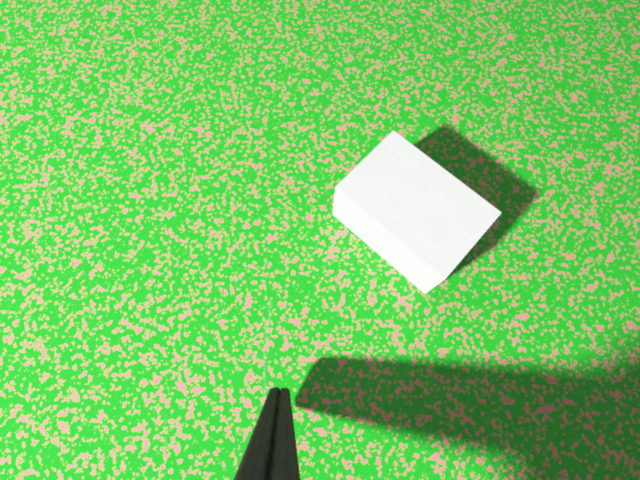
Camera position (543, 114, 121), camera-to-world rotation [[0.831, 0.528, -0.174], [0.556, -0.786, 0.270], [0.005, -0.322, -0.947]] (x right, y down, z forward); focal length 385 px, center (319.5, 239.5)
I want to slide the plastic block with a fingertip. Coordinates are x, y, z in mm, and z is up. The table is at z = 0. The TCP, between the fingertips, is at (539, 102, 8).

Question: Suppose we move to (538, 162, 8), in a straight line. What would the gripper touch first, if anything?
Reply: The plastic block
